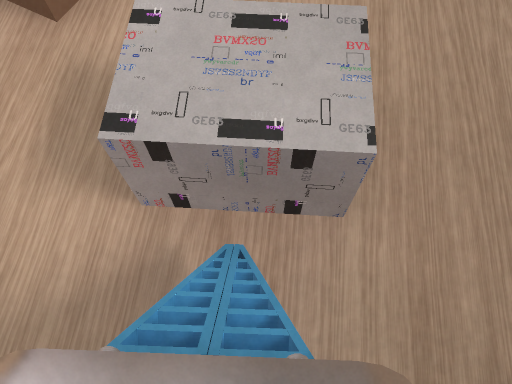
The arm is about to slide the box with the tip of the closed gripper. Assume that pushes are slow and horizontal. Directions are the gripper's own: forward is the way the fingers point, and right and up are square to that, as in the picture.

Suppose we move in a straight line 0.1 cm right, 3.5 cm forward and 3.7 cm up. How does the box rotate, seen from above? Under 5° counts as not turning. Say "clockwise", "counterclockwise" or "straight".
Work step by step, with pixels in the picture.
The push goes from [234, 258] to [243, 139].
In the picture, it goes mostly up.
The center of mass is at [245, 113].
The push's line passes through the center of mass.
Pushing up, through the center of mass, slides it with almost no turn.
Answer: straight

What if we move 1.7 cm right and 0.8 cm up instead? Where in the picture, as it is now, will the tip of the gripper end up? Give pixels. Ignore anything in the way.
[280, 240]

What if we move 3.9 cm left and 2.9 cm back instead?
[96, 299]

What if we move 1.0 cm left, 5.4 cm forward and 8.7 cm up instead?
[221, 14]
